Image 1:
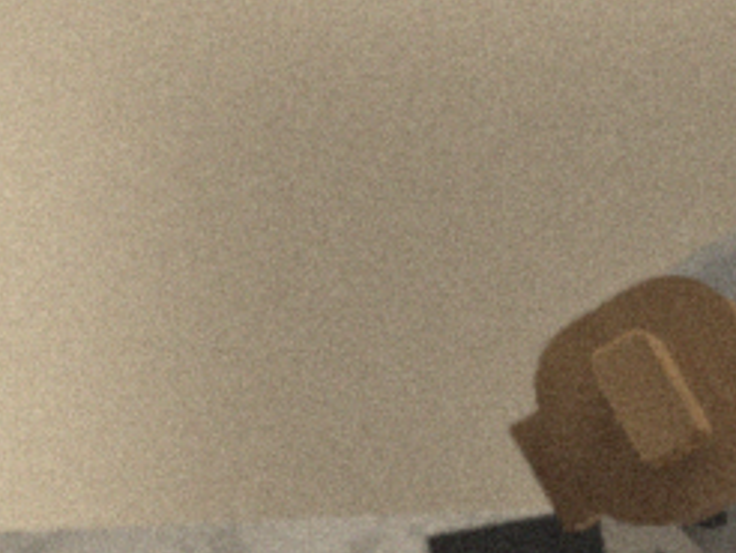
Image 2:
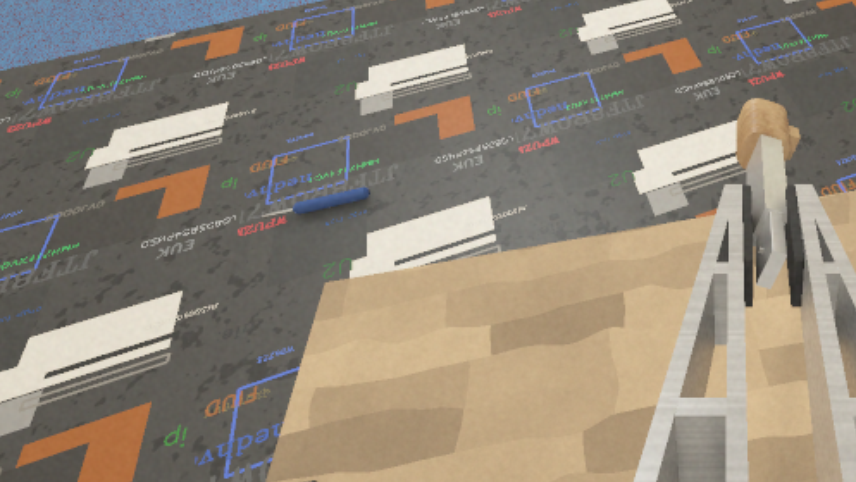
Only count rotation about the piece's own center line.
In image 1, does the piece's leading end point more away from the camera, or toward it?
toward
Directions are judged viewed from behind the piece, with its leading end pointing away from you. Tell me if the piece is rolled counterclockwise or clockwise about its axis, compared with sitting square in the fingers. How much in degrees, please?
clockwise, 19.5 degrees
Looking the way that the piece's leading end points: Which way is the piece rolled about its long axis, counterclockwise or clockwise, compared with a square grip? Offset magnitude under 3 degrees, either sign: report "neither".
clockwise
